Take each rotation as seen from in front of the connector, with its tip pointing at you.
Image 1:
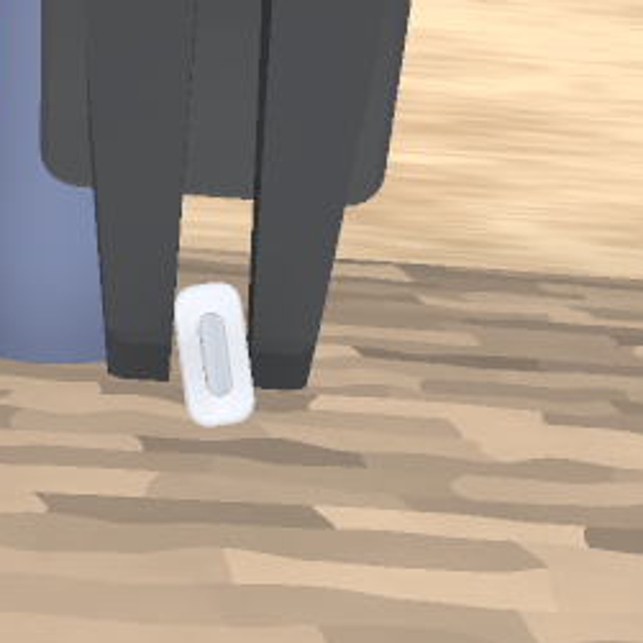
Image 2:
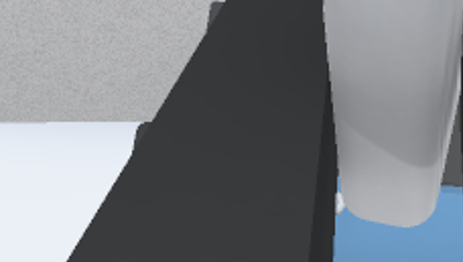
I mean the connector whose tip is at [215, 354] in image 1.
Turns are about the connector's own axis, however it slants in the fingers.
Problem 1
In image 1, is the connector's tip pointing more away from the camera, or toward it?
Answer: Toward
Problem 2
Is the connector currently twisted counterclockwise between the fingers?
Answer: Yes
